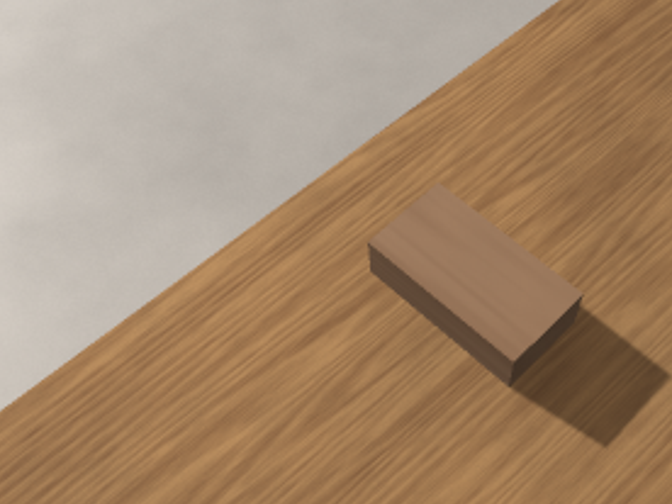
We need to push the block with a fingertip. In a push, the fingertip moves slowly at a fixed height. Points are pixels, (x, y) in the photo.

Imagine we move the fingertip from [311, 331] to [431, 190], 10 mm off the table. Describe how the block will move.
It slides, and turns clockwise by about 45° (seen from above).
